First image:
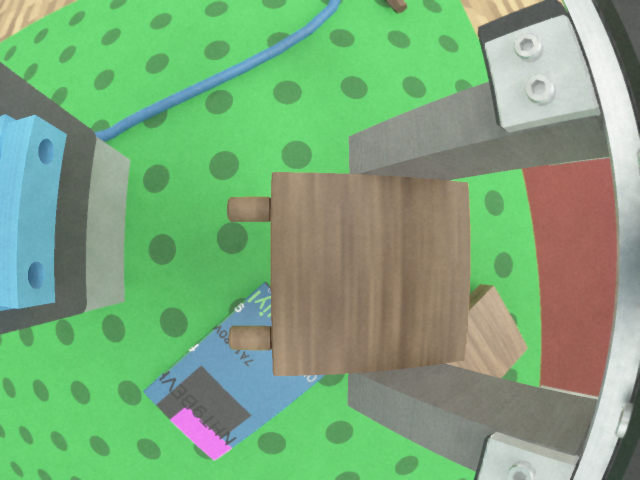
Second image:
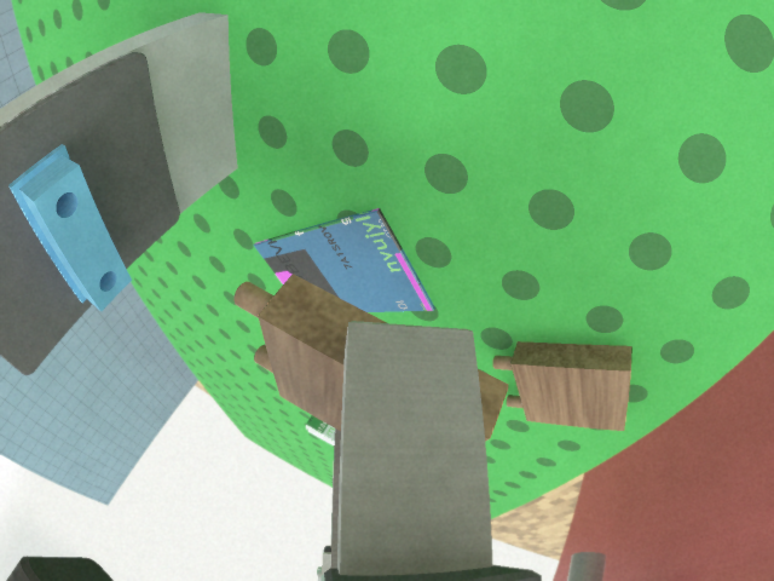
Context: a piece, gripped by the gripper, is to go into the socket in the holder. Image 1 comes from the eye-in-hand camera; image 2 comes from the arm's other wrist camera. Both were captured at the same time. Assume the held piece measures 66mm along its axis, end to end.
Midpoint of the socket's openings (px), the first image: [38, 211]
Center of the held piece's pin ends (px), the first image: [228, 274]
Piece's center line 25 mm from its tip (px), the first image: [323, 274]
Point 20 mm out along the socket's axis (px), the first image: [92, 208]
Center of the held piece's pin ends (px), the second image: [250, 326]
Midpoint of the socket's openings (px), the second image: [88, 247]
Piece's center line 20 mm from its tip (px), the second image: [309, 360]
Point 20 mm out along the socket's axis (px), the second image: [123, 274]
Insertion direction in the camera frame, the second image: [-0.88, -0.45, 0.14]
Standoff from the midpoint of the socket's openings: 53.4 mm
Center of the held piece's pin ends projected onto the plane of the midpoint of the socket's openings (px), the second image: [135, 252]
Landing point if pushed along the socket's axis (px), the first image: [65, 271]
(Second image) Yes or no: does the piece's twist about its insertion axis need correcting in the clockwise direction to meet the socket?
Yes
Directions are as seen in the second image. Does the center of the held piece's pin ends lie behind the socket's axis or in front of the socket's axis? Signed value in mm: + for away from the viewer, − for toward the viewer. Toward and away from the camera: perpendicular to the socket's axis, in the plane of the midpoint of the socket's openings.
20.0
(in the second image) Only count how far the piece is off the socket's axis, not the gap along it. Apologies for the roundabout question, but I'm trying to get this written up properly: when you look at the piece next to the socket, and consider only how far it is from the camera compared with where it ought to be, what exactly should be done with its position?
Move it closer to the camera
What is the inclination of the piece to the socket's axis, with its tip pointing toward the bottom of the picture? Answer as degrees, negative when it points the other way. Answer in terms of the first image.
0.0
